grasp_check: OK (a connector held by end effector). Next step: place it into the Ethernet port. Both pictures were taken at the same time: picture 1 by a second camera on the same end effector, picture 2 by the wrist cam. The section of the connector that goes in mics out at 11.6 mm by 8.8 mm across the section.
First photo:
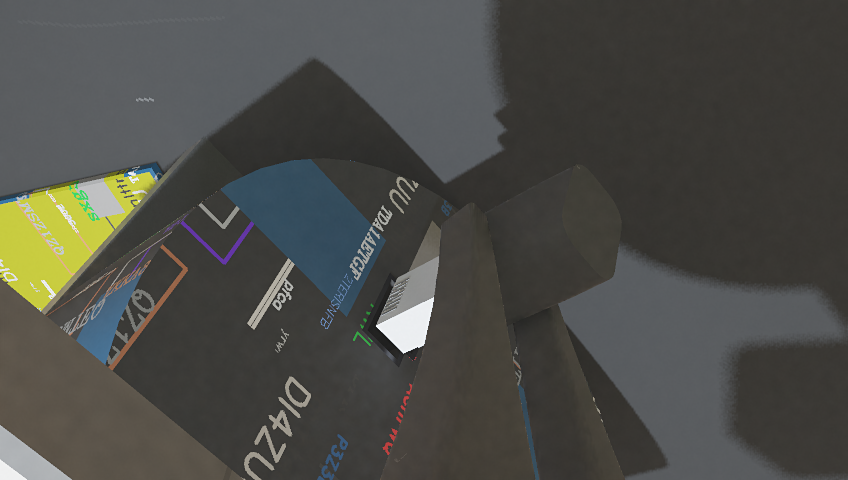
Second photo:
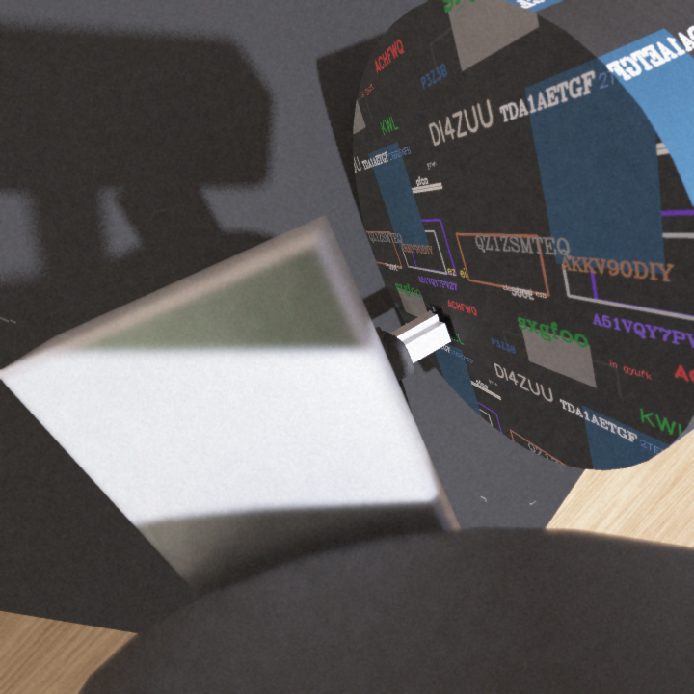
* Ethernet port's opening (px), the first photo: (394, 318)
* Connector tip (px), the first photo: (399, 315)
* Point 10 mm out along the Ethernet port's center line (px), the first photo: (439, 298)
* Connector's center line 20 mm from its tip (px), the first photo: (493, 268)
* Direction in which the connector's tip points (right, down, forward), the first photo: [-0.72, 0.39, 0.58]
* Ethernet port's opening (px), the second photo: (441, 323)
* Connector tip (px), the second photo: (438, 327)
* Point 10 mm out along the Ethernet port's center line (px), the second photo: (415, 337)
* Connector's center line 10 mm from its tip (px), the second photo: (412, 342)
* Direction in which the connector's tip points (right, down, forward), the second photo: [0.86, -0.48, 0.16]
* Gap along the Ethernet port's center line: 1.9 mm
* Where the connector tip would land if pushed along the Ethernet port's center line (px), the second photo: (442, 325)
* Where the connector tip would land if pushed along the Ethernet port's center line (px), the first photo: (391, 318)
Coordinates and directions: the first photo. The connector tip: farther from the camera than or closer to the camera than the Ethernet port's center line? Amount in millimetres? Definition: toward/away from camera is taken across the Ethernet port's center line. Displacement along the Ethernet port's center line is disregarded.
0.7 mm closer
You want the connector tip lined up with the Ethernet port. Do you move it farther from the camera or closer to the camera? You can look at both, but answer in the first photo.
Farther
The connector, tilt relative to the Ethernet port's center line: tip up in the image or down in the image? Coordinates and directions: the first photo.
Down
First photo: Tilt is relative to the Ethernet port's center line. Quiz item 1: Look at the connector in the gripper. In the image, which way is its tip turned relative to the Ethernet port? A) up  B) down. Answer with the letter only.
B
